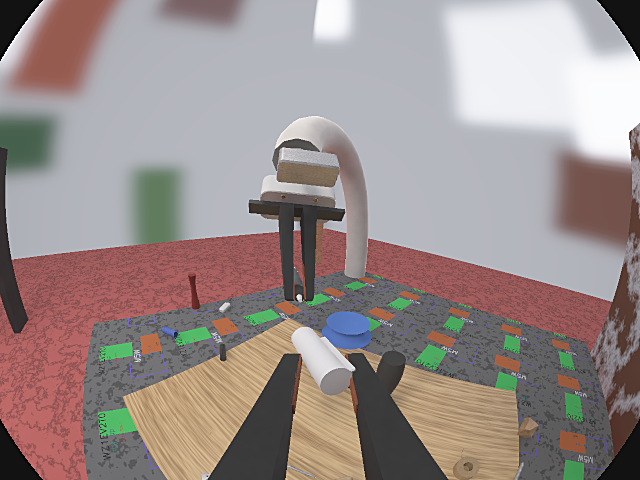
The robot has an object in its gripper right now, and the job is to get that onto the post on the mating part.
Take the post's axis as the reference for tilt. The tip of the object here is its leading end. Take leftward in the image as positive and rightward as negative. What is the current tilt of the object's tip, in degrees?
11°
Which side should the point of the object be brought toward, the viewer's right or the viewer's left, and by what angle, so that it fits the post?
The viewer's right, 11°
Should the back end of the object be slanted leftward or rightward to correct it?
It should be slanted leftward.
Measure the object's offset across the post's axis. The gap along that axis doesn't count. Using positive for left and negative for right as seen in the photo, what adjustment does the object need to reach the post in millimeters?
-4.0 mm
